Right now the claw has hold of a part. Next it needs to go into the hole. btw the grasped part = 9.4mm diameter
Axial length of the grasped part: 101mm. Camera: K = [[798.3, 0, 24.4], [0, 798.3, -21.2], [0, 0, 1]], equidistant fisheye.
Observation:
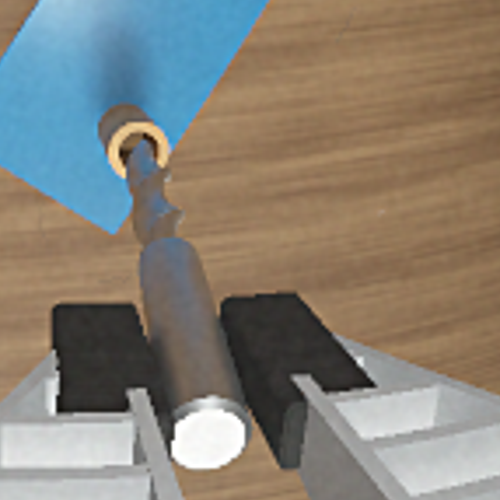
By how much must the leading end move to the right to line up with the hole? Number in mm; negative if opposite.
0.5
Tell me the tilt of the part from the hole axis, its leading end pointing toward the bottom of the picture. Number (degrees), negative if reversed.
-3
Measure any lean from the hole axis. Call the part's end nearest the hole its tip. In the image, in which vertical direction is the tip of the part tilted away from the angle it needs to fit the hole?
Up
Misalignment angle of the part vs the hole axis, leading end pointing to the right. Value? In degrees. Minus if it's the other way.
5
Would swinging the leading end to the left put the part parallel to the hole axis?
yes
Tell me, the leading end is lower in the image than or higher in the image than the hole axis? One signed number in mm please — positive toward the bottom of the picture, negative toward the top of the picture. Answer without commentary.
-0.9
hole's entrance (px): (139, 151)
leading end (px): (145, 160)
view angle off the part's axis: 17°
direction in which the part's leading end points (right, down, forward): [0.08, -0.06, 0.99]
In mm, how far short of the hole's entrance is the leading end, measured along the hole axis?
Unclear from nearly end-on: about 0 to 20 mm. A side view would settle it.
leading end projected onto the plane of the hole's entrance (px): (137, 147)
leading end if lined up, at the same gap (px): (147, 164)
